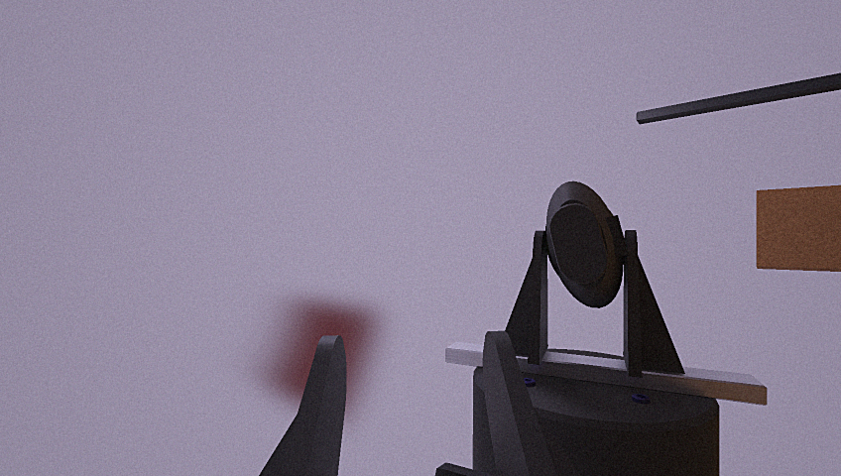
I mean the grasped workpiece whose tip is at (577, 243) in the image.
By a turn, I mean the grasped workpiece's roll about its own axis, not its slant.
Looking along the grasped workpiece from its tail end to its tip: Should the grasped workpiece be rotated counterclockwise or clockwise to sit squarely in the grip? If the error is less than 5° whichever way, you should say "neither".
counterclockwise
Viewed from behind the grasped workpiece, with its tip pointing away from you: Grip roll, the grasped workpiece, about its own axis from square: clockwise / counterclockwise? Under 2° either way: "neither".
clockwise
